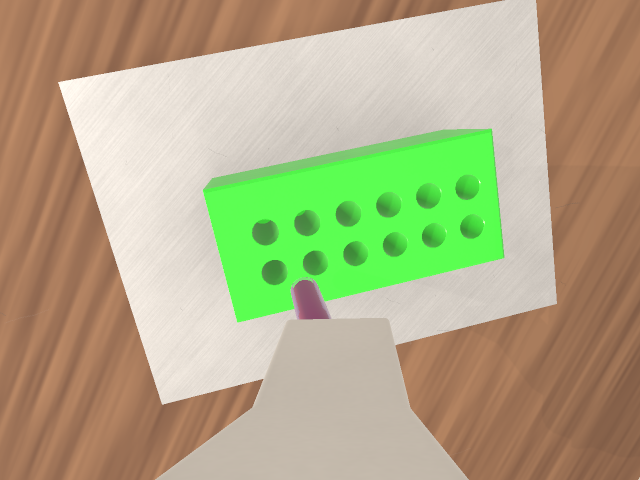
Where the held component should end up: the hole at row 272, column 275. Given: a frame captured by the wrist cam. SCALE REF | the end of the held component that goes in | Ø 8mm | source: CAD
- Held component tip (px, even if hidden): x=304, y=289
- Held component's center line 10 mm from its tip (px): x=308, y=302
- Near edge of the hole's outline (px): x=271, y=260
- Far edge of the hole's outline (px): x=278, y=284
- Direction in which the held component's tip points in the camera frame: [-0.15, -0.26, 0.96]
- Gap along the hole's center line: 20.3 mm
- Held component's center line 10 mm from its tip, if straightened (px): x=308, y=301
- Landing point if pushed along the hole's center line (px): x=297, y=268
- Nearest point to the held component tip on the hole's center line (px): x=278, y=293
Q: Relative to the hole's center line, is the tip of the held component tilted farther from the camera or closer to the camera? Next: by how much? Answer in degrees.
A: 2° closer
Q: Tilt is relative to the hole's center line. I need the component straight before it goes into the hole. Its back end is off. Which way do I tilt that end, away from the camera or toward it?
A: Toward the camera.
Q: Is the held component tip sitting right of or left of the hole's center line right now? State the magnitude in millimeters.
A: 7.3 mm right
